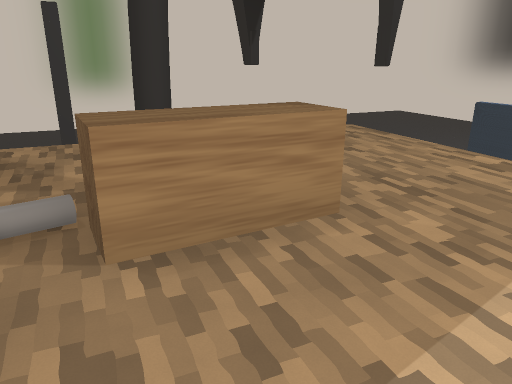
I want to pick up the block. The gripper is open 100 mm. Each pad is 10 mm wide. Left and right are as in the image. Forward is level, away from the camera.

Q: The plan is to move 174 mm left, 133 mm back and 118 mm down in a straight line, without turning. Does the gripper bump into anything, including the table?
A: Yes.
